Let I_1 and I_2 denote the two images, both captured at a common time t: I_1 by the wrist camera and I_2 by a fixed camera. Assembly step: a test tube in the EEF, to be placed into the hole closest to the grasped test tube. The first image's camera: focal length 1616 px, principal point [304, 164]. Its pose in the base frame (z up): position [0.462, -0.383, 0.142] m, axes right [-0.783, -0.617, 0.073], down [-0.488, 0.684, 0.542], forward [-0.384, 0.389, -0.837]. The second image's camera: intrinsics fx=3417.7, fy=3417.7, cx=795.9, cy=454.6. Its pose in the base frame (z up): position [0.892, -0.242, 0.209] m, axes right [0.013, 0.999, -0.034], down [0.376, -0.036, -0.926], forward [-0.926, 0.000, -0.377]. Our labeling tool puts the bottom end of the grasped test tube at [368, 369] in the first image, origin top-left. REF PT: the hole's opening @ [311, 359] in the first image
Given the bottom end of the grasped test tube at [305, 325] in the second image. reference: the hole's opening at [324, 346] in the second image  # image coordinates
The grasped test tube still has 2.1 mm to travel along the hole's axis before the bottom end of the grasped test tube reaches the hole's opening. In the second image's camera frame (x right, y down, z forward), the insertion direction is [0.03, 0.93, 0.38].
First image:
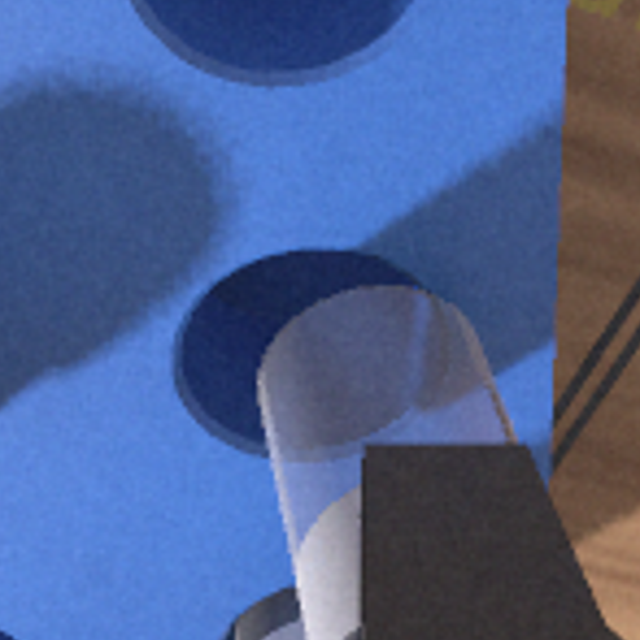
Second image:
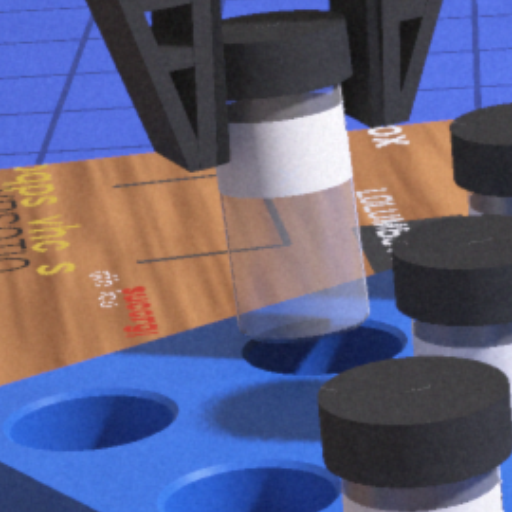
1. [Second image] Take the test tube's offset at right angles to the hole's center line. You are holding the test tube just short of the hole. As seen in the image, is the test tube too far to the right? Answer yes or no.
No
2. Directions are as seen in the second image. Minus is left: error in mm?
-3 mm
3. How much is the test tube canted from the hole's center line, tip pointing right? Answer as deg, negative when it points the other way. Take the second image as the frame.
2
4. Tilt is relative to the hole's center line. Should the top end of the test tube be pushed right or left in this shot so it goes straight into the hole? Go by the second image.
Right.
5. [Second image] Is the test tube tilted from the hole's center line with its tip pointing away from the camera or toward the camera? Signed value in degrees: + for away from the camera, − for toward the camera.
-4
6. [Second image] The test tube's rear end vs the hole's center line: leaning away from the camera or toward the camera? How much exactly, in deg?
Away, 4 deg
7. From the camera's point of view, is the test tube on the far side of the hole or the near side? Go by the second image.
The far side
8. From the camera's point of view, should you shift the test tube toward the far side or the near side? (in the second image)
The near side
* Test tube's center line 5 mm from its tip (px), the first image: [379, 405]
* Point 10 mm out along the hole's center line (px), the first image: [320, 434]
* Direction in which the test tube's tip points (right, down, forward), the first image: [-0.16, -0.54, 0.83]
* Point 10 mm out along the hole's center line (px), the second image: [319, 284]
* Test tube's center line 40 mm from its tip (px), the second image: [270, 72]
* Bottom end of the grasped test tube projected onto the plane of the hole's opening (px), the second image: [306, 338]
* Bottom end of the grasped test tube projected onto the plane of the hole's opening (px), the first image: [366, 354]
